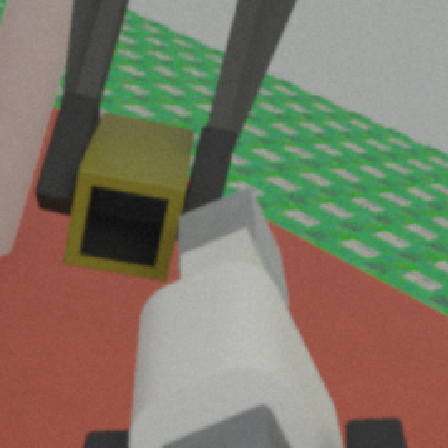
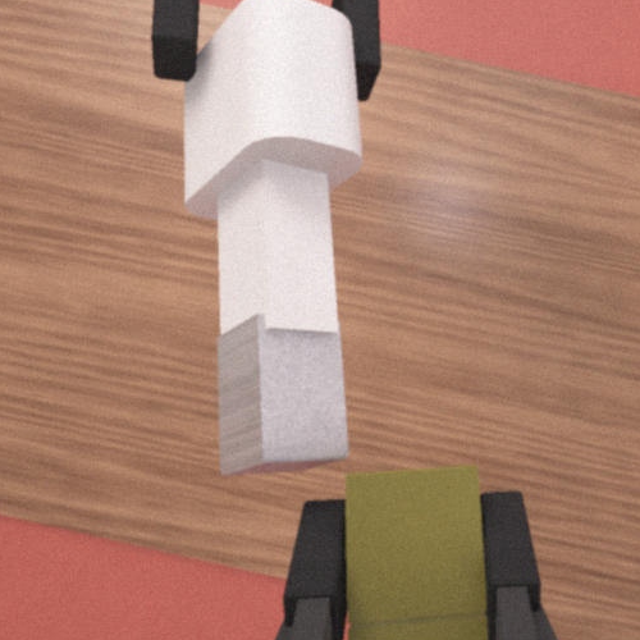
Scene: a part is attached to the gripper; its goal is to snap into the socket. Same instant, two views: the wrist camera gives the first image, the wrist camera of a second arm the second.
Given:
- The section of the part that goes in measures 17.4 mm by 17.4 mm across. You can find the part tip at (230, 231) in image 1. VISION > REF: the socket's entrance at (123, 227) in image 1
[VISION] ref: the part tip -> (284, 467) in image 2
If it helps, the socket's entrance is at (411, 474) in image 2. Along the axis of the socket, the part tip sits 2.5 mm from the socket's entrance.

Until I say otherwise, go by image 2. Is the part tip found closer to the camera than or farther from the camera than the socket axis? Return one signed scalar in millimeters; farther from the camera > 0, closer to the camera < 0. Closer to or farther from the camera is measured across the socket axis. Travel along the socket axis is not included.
-4
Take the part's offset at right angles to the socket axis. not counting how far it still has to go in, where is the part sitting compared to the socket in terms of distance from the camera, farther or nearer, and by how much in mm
nearer, 4 mm
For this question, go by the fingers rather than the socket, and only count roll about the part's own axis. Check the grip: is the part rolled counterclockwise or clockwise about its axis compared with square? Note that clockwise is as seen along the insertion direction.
Counterclockwise
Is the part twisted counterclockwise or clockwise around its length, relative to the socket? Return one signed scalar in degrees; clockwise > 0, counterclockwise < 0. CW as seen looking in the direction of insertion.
-35.3
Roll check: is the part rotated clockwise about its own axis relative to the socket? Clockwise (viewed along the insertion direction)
No
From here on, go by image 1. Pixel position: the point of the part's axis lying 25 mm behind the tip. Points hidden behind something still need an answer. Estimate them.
(234, 283)
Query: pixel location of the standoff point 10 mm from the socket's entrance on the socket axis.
(118, 245)
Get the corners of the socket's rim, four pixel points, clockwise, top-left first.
(91, 184), (169, 199), (155, 268), (78, 254)
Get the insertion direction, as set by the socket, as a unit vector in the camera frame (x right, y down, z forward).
[-0.09, -0.33, 0.94]
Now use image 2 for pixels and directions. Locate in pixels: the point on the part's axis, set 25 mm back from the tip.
(278, 339)
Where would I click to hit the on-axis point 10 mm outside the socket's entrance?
(409, 423)
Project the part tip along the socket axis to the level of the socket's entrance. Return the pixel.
(284, 480)
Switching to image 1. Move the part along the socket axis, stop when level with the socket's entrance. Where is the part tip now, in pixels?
(230, 227)
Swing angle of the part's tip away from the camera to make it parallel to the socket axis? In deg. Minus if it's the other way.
0.6
